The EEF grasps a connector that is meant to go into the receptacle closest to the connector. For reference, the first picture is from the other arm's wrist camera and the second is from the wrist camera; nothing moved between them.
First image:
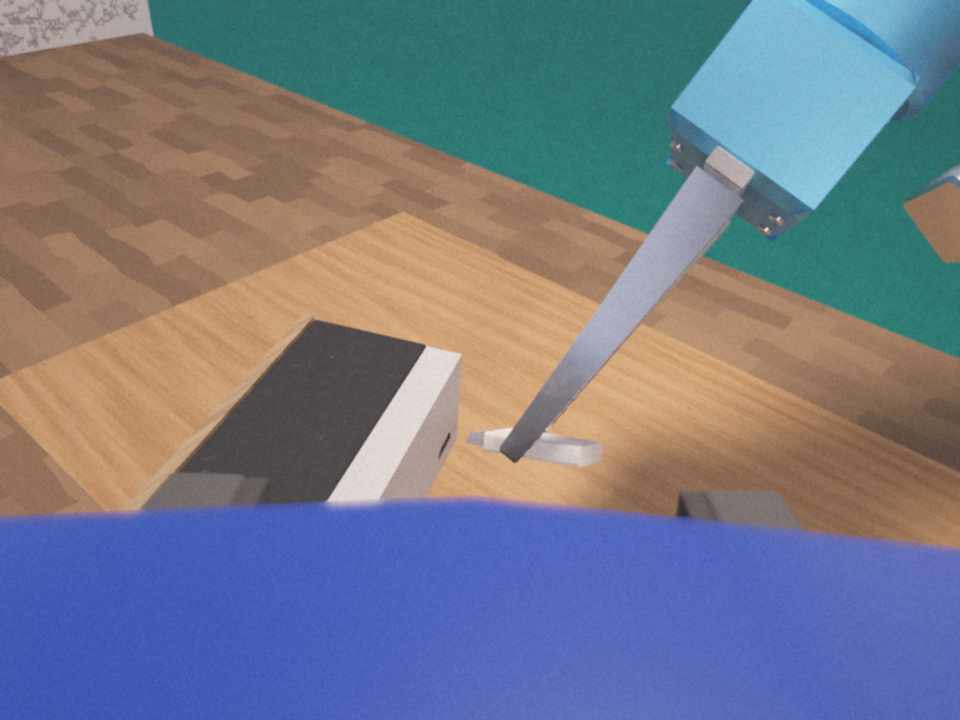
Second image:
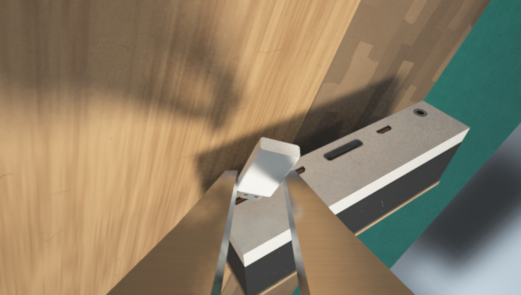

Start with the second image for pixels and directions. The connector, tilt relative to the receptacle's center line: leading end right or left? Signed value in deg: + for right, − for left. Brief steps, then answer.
Leading end at (248, 195)
30 mm back along its center line: (266, 168)
If it were straight, that would be at (246, 159)
The difference has a component of 19.3 px right
At about 1.98 px/mm, that's 19.3 / 1.98 = 9.7 mm
Its tail end leans asin(9.7 / 30) = 19° that way, so its leading end points left
Answer: -19
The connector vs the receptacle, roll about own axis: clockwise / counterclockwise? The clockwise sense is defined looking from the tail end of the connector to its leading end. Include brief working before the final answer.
Across its leading end, its midline runs from (237, 193) to (260, 197)
Matched to the receptacle, that would run from (238, 199) to (258, 192)
So it's rolled about 31° clockwise
Answer: clockwise
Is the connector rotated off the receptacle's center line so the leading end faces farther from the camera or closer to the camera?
farther
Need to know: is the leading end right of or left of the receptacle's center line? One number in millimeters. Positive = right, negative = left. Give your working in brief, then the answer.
Leading end at (248, 195), receptacle at (241, 198)
Gap along the axis ≈ 13.1 mm
Pushed straight in, it lands at (249, 208)
Its miss has a component of 7.0 px right
Scale that way ≈ 1.62 px/mm
Offset = 7.0 / 1.62 = 4.3 mm
Answer: 4.3
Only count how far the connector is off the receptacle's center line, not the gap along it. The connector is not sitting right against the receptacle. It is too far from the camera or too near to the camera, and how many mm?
Too near to the camera, by 8.1 mm.
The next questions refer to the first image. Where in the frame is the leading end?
(477, 435)
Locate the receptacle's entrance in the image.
(444, 444)
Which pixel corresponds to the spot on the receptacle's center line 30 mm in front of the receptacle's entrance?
(517, 463)
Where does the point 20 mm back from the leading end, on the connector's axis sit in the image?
(521, 443)
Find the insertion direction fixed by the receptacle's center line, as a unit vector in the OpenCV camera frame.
[-0.95, -0.22, 0.20]
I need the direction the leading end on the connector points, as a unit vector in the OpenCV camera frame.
[-0.84, -0.09, 0.54]
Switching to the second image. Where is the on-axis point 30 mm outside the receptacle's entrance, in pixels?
(238, 166)
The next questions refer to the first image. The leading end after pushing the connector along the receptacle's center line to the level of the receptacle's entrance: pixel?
(445, 427)
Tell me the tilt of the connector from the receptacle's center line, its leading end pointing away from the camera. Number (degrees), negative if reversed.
21
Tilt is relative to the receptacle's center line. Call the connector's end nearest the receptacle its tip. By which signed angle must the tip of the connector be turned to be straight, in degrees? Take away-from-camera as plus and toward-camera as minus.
-21°
